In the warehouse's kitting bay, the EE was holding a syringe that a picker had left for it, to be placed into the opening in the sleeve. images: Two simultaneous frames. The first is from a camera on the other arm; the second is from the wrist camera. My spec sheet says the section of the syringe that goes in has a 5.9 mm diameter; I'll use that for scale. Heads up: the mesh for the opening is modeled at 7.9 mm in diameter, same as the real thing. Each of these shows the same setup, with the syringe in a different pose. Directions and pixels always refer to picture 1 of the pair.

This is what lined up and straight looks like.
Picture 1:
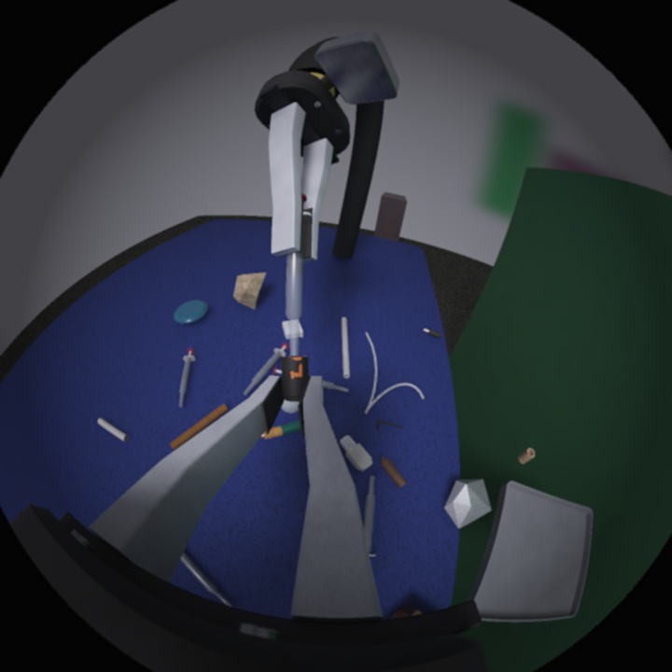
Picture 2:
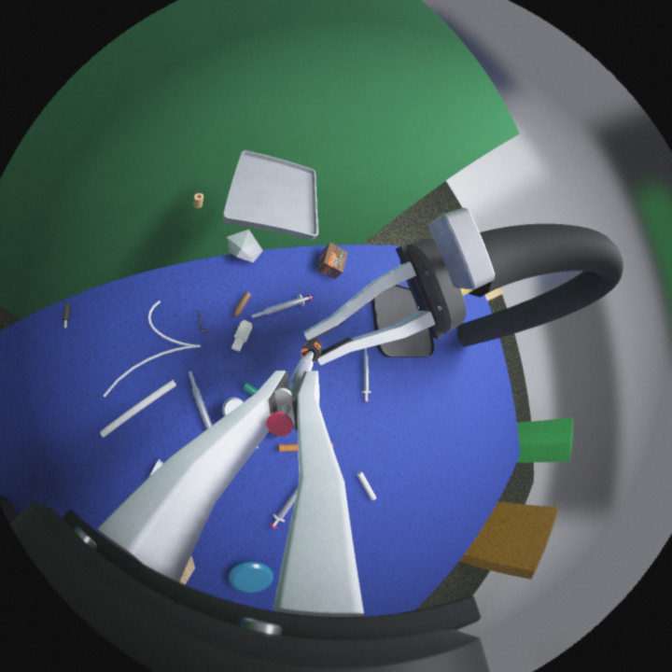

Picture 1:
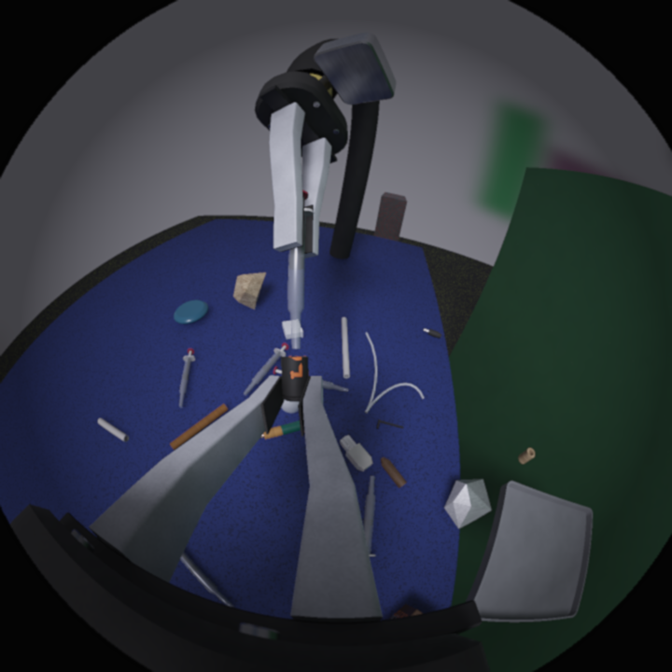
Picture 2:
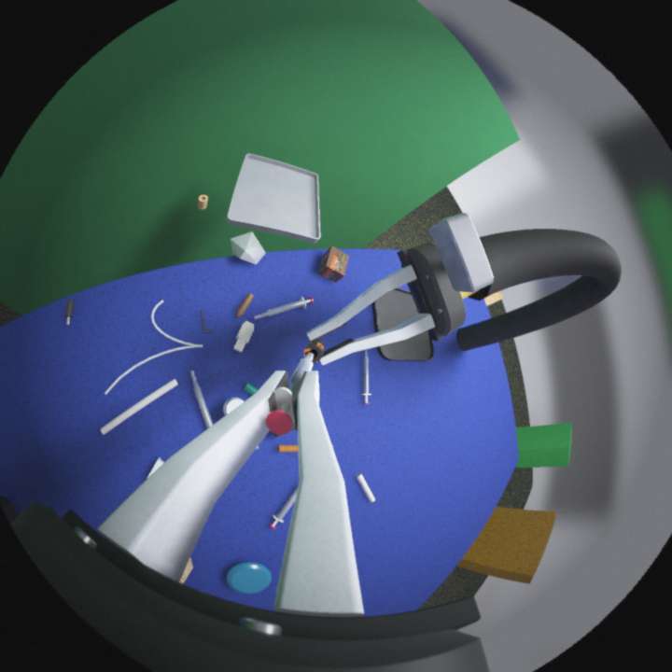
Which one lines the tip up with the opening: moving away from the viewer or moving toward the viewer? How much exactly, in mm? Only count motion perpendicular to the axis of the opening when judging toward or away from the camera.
toward, 1.5 mm
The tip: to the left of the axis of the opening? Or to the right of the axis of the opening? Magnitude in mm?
right, 1.0 mm
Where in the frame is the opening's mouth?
(294, 356)
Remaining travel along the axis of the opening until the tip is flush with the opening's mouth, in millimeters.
4.5 mm

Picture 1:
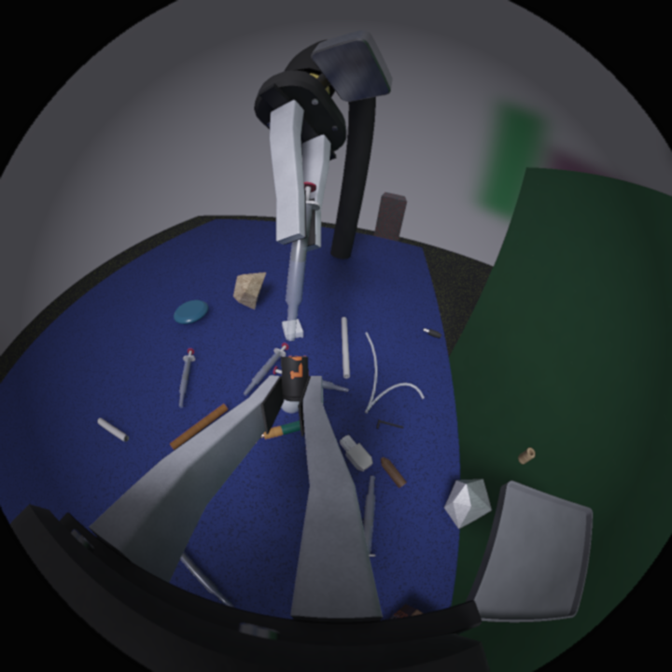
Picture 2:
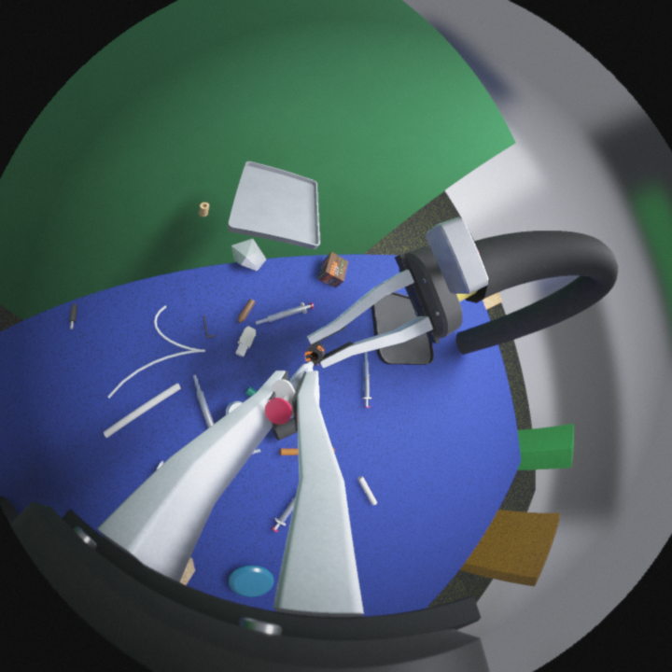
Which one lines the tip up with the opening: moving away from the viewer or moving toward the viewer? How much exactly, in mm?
toward, 3.9 mm
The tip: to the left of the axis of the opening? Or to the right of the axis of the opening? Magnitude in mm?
left, 2.0 mm
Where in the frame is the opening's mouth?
(294, 356)
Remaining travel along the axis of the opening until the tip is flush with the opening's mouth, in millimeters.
9.3 mm
